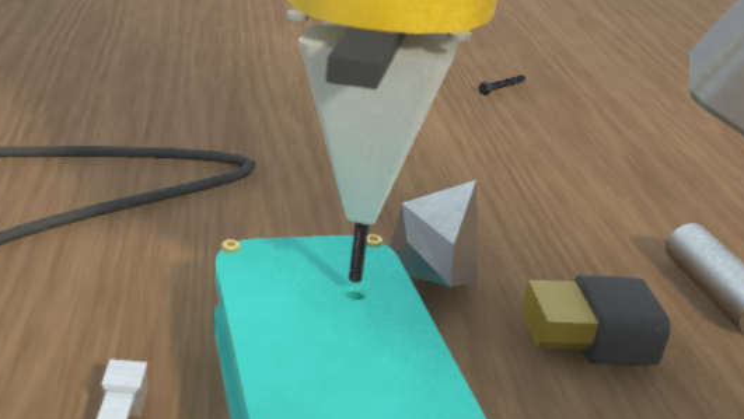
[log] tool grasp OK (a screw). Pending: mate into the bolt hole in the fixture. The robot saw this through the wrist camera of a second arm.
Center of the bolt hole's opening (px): (355, 293)
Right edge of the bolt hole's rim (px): (364, 294)
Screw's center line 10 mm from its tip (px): (358, 249)
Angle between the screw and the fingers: 0°
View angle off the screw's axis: 58°
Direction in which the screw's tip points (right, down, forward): [-0.03, 0.84, 0.53]
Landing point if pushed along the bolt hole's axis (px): (353, 292)

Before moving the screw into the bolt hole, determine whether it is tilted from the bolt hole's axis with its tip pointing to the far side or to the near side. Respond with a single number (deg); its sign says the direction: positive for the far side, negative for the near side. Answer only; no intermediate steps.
0

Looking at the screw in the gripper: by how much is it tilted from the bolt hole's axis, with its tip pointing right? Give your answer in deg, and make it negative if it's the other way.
0
